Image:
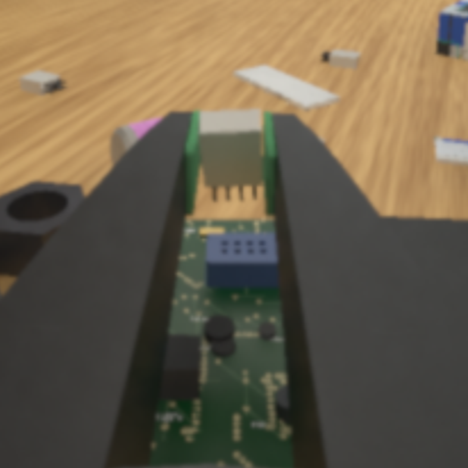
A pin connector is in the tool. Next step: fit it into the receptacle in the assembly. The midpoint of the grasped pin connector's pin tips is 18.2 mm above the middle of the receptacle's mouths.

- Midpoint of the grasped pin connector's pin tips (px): (235, 194)
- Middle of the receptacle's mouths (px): (243, 246)
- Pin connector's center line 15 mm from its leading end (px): (232, 153)
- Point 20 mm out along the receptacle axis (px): (245, 181)
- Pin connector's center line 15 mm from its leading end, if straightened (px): (236, 142)
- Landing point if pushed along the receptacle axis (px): (234, 254)

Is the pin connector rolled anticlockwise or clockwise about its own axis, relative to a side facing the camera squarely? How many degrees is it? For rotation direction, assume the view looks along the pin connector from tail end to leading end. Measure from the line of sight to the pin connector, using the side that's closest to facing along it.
Clockwise, 4°

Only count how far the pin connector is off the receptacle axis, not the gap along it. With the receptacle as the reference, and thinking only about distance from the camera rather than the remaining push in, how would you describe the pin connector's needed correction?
Further from the camera

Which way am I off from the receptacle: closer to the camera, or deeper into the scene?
Closer to the camera.

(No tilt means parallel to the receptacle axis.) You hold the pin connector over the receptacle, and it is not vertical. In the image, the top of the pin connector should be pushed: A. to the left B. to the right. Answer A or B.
B

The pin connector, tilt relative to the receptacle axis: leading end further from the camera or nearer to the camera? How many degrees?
Further, 19°

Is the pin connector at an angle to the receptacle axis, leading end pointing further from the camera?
Yes
